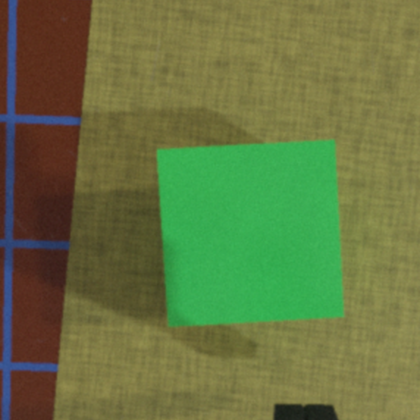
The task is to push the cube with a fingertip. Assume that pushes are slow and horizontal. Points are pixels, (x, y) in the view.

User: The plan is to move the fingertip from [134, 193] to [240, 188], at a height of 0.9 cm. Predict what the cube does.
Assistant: It slides, and turns clockwise by about 35° (seen from above).
